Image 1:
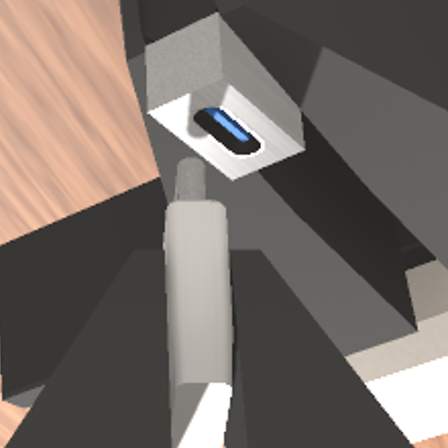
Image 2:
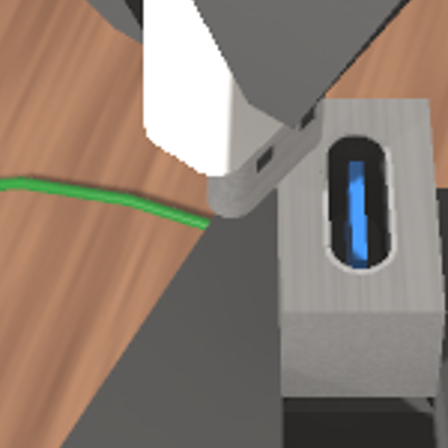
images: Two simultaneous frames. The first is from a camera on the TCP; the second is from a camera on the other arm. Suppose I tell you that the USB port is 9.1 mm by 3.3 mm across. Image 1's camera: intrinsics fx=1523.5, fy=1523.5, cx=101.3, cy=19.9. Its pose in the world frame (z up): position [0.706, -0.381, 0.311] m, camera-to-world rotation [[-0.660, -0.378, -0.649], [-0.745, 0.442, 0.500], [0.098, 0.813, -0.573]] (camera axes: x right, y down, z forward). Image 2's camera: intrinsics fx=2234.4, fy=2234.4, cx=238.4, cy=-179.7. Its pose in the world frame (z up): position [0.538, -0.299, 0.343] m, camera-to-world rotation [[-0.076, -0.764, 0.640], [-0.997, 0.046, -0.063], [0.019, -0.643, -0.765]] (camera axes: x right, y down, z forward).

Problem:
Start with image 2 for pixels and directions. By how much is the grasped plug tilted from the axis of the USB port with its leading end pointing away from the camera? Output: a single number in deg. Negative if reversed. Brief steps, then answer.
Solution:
Leading end at (265, 169)
10 mm back along its center line: (270, 38)
If it were straight, that would be at (267, 43)
The difference has a component of 5.4 px further from the camera
At about 15.03 px/mm, that's 5.4 / 15.03 = 0.4 mm
Its rear end leans asin(0.4 / 10) = 2° that way, so its leading end points nearer to the camera
So: -2
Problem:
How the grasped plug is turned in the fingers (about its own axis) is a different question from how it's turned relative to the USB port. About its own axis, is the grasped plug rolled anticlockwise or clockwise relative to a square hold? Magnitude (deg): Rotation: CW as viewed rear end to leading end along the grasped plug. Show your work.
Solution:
Across its leading end, its midline runs from (247, 157) to (284, 180)
Square in the fingers, that would run from (246, 158) to (284, 180)
So it's rolled about 2° clockwise
So: 2° clockwise
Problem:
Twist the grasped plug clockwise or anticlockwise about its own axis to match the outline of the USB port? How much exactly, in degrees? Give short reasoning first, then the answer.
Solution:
Across its leading end, its midline runs from (247, 157) to (284, 180)
Matched to the USB port, that would run from (242, 169) to (289, 169)
So it's rolled about 39° clockwise
So: 39° anticlockwise
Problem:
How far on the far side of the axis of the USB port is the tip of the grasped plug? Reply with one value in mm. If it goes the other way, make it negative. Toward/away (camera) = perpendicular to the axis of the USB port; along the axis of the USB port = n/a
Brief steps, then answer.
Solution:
Image 2: leading end at (265, 169), USB port at (358, 200)
Image 1: leading end at (188, 181), USB port at (227, 131)
Let g be the gap along the axis, d the offset away from image 2's camera, and s the offset to the right in image 2
s ≈ -5.0 mm
In image 2 it looks 1.3 mm out along the axis: 0.61 g + 0.79 d + 0.03 s = 1.3
In image 1 it looks 4.5 mm out along the axis: 0.81 g - 0.52 d - 0.28 s = 4.5
Solving: g = 3.3 mm, d = -0.7 mm
So: -0.7
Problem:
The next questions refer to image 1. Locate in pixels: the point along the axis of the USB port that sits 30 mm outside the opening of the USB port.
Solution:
(249, 425)
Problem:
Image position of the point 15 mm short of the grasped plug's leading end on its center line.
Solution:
(194, 318)
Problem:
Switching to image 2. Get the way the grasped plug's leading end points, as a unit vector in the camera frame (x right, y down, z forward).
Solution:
[-0.01, 0.76, 0.65]
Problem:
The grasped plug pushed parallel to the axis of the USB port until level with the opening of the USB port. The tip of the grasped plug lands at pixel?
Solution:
(265, 208)
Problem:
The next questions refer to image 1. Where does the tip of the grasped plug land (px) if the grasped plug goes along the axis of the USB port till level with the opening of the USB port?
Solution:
(187, 152)
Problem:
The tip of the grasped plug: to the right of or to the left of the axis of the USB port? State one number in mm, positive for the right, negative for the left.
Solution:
-4.0
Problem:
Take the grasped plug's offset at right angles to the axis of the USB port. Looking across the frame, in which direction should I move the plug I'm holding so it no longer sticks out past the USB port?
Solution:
To the right.
